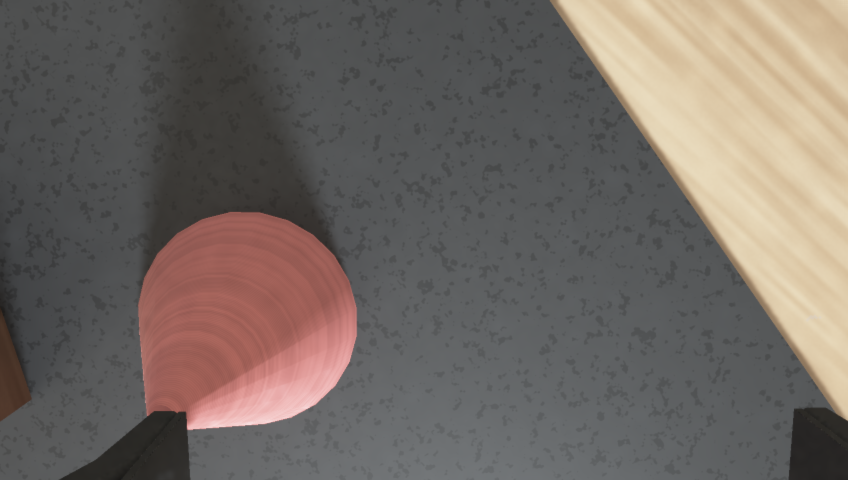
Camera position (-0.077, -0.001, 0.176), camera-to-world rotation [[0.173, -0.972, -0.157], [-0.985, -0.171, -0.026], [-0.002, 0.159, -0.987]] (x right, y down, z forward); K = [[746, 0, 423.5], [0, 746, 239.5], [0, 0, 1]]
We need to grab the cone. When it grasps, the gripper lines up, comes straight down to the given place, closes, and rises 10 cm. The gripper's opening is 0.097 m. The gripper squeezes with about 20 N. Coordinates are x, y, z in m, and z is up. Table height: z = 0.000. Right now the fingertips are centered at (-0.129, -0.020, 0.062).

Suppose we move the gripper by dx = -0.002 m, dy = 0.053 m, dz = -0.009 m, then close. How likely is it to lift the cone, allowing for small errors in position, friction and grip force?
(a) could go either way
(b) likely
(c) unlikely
b

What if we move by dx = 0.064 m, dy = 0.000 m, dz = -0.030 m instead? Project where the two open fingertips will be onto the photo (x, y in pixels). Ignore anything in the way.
(281, 72) and (798, 68)

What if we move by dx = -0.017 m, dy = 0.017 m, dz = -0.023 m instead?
(131, 472) and (626, 469)

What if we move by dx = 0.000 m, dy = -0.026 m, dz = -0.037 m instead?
(368, 401) and (825, 399)

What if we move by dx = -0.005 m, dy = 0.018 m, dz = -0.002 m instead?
(84, 464) and (671, 461)
